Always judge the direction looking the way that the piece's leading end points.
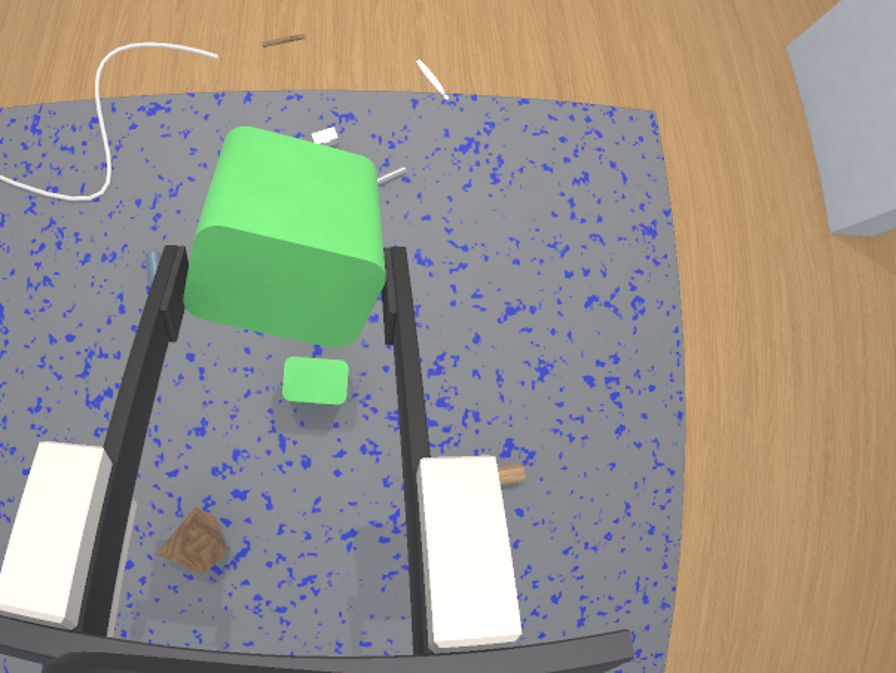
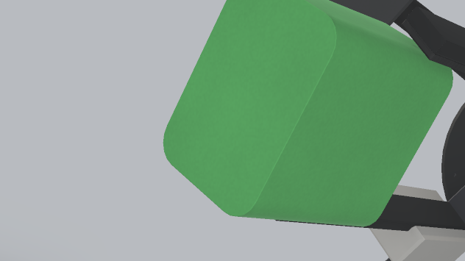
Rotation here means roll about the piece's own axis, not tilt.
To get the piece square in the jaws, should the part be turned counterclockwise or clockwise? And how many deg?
16.9° counterclockwise

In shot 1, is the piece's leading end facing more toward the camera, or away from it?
Away
